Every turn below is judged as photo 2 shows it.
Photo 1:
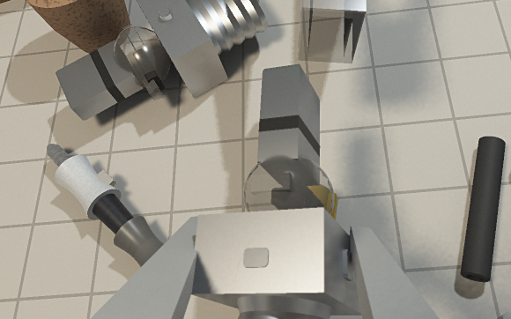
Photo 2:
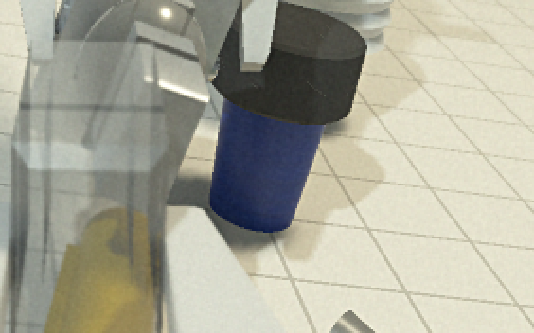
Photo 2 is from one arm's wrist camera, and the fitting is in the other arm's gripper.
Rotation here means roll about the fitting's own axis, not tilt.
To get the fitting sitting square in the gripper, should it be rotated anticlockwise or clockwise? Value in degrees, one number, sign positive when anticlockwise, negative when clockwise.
19.4
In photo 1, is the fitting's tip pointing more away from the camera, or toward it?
Away
